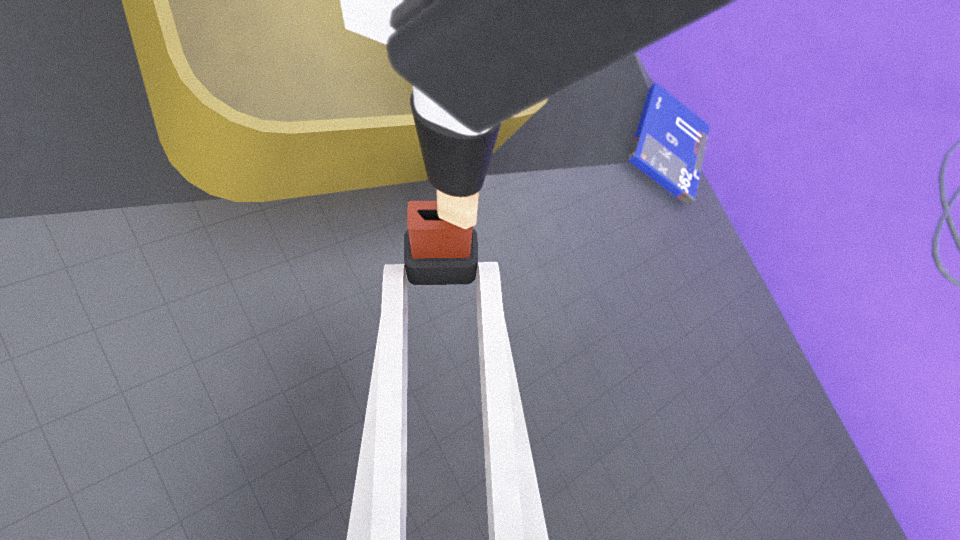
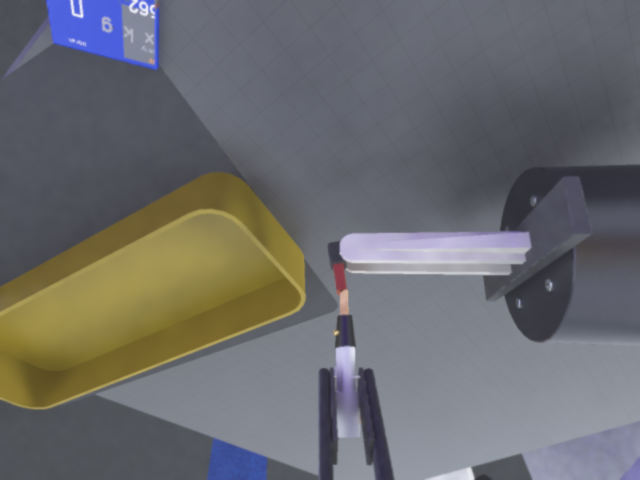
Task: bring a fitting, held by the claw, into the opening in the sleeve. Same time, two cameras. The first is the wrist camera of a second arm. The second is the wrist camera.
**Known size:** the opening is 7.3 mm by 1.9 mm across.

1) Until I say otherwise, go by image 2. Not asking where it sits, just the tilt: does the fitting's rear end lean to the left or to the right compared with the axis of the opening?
left
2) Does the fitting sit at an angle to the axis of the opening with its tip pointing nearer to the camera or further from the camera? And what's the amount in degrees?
0°
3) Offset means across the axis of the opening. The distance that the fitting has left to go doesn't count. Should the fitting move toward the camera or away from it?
away
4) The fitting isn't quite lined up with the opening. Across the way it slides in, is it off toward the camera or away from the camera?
toward
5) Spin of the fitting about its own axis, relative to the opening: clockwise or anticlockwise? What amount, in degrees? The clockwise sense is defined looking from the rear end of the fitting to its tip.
clockwise, 28°
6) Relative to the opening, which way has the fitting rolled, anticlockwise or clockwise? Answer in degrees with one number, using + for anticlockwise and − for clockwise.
-28
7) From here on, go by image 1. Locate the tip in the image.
[454, 219]
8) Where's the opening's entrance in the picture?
[440, 214]
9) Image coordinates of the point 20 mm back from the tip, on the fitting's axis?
[455, 138]
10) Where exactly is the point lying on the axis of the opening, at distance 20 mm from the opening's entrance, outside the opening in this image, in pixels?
[438, 148]
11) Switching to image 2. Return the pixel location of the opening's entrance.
[342, 291]
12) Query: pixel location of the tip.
[344, 291]
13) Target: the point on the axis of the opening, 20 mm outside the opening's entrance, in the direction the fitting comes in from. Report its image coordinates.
[347, 334]
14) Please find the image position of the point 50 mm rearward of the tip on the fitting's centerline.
[346, 406]
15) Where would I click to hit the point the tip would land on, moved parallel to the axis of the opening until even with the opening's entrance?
[344, 290]
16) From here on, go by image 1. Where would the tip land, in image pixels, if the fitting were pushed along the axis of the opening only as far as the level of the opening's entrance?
[454, 220]
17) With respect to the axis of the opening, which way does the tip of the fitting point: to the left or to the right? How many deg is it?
0°
